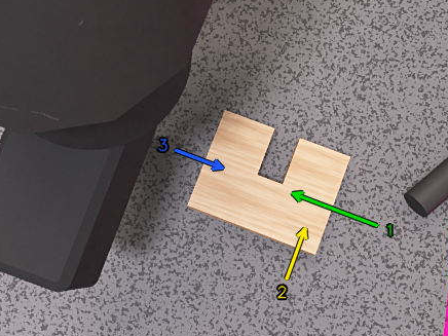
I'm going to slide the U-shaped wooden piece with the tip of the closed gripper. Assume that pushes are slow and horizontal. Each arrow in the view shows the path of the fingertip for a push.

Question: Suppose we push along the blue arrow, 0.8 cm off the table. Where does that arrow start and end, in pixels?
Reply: From [176, 150] to [222, 167]

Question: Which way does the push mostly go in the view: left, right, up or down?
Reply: right

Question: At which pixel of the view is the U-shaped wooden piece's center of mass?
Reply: [267, 185]

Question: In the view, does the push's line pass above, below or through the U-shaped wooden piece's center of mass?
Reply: Through it

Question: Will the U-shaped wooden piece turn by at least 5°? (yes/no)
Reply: no
